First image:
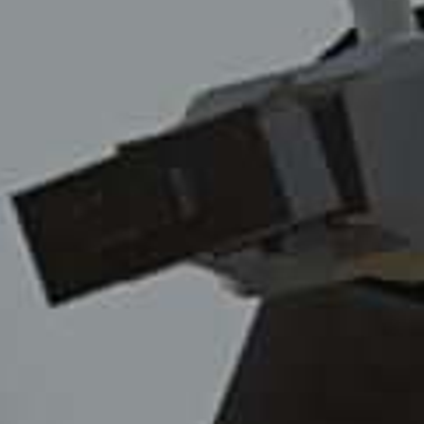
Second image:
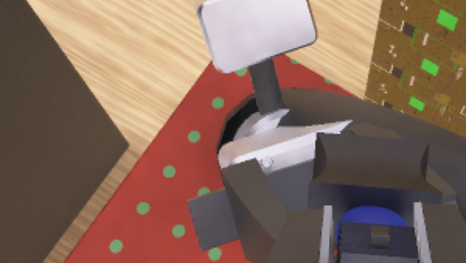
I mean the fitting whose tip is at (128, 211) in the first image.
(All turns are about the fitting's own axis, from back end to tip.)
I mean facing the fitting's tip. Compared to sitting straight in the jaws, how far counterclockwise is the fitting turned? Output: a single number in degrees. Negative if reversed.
8
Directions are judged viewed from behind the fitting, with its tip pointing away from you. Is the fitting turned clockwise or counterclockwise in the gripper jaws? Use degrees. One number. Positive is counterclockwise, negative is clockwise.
-8
